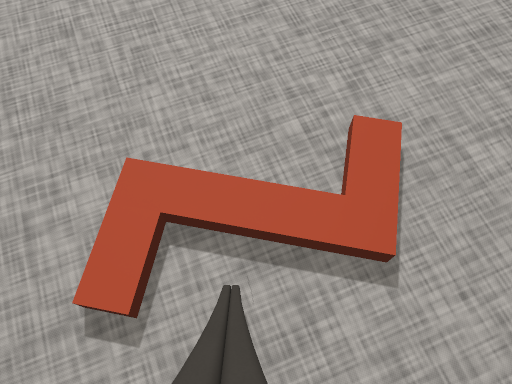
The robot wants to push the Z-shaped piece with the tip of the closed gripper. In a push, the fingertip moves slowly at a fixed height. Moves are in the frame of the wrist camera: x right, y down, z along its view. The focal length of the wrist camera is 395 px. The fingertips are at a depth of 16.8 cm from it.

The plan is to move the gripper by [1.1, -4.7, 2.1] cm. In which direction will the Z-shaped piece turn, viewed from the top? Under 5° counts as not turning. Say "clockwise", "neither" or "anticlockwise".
neither

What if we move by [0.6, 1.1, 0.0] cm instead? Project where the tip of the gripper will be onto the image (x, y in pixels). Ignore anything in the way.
[245, 328]

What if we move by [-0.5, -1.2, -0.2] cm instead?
[219, 273]
